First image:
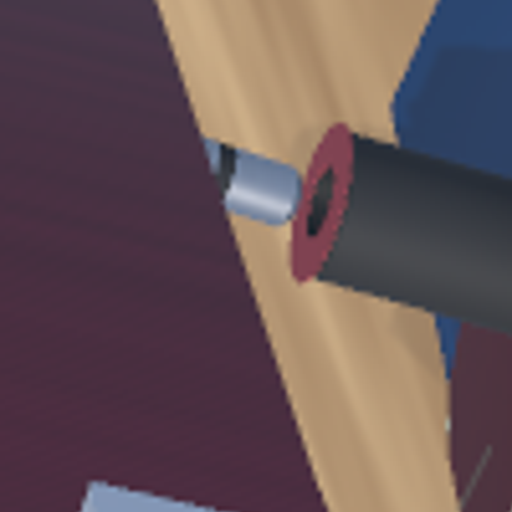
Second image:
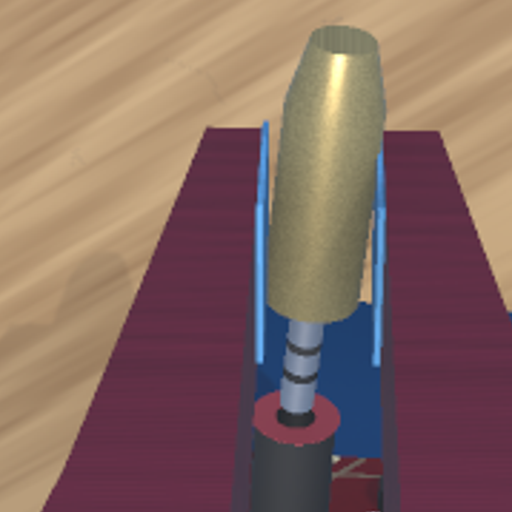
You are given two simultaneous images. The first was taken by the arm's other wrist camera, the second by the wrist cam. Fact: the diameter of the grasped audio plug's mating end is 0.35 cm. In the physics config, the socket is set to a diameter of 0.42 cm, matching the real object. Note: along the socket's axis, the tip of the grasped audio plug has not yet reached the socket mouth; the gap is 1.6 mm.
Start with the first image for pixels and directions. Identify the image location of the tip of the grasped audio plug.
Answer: [293, 200]

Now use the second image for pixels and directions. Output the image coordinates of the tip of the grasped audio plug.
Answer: [295, 406]

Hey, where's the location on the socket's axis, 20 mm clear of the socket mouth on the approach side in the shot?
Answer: [306, 255]

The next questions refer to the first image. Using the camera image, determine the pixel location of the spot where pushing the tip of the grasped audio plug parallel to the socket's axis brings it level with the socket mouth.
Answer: [321, 208]

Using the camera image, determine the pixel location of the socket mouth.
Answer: [321, 202]

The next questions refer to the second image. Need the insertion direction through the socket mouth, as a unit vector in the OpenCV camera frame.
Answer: [-0.04, 0.89, 0.46]

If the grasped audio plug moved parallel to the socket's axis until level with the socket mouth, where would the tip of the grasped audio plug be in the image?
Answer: [295, 419]

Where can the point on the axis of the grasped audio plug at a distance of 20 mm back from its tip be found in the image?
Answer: [317, 244]

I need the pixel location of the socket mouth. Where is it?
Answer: [295, 416]

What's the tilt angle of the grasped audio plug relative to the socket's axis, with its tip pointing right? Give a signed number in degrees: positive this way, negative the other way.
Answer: -3

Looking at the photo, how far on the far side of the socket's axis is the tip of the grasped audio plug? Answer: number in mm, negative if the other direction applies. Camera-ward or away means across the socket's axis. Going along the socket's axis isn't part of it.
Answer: 0

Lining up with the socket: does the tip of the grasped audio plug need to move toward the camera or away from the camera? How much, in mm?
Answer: 0 mm
